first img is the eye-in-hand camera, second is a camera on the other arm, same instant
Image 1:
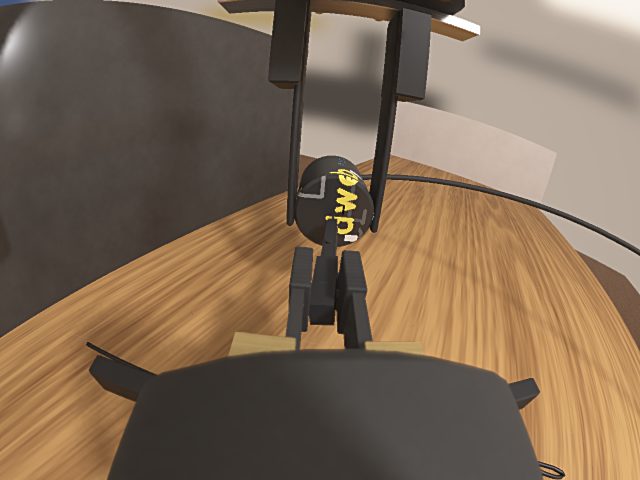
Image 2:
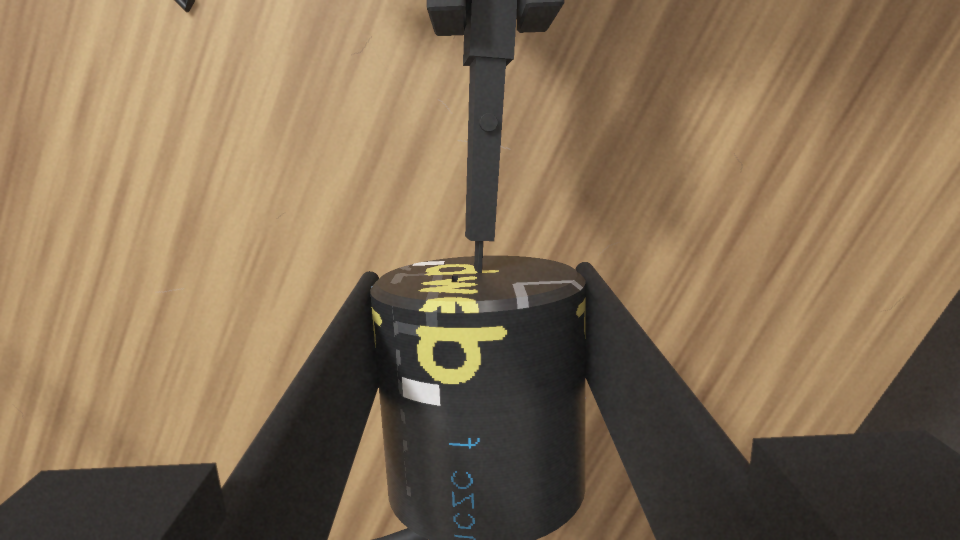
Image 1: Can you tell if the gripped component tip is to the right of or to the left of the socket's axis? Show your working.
Tip at (333,218), socket at (343,210)
Gap along the axis ≈ 0.3 mm
Pushed straight in, it lands at (333,218)
Its miss has a component of 10.8 px left
Scale that way ≈ 1.99 px/mm
Offset = 10.8 / 1.99 = 5.4 mm
So: left

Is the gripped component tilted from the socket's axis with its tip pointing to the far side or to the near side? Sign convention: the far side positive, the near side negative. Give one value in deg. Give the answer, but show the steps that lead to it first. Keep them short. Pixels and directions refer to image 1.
Tip at (333,218)
50 mm back along its center line: (325,285)
If it were straight, that would be at (338,282)
The difference has a component of 2.2 px to the far side
At about 2.2 px/mm, that's 2.2 / 2.2 = 1.0 mm
Its rear end leans asin(1.0 / 50) = 1° that way, so its tip points to the near side
So: -1

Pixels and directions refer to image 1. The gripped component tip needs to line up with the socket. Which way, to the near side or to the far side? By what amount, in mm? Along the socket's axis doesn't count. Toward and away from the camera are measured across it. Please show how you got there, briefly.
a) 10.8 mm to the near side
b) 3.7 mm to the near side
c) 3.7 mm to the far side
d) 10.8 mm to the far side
Image 1: tip at (333,218), socket at (343,210)
Image 2: tip at (477,270), socket at (454,278)
Let g be the gap along the axis, d the offset away from image 1's camera, and s the offset to the right in image 1
s ≈ -5.4 mm
In image 1 it looks 3.3 mm out along the axis: 0.42 g + 0.91 d + 0.04 s = 3.3
In image 2 it looks 1.3 mm out along the axis: 0.97 g + 0.22 d - 0.04 s = 1.3
Solving: g = 0.3 mm, d = 3.7 mm
So: b

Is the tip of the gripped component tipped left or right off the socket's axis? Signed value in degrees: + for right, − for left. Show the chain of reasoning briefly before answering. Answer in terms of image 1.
Tip at (333,218)
50 mm back along its center line: (325,285)
If it were straight, that would be at (338,282)
The difference has a component of 13.7 px left
At about 2.88 px/mm, that's 13.7 / 2.88 = 4.8 mm
Its rear end leans asin(4.8 / 50) = 6° that way, so its tip points right
So: 6
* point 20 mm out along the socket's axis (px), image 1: (346,229)
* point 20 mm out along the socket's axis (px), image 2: (448,170)
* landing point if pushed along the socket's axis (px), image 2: (477,272)

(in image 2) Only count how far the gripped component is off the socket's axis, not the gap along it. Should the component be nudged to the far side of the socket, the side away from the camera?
No

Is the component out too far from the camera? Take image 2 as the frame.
Yes
